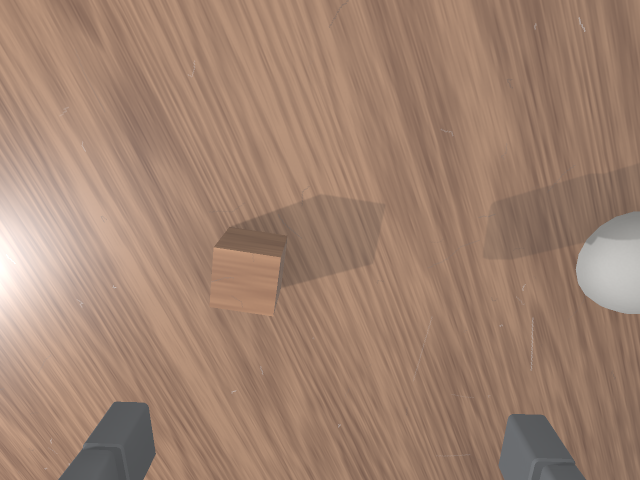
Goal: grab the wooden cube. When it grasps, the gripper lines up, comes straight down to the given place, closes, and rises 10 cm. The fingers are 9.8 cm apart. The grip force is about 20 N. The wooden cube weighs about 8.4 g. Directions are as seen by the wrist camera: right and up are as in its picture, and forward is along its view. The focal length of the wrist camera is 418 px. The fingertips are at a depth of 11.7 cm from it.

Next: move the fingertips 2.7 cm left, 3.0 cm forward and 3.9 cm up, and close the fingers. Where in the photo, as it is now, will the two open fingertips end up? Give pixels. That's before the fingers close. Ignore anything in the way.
(111, 282) and (387, 288)

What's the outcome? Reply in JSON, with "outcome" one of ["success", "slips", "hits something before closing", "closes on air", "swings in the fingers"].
{"outcome": "closes on air"}

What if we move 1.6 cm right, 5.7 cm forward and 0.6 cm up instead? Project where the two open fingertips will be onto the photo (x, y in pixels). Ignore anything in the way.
(246, 354) and (481, 360)

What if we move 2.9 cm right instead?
(255, 428) and (606, 439)

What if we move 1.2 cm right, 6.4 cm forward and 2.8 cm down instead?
(238, 426) and (465, 433)
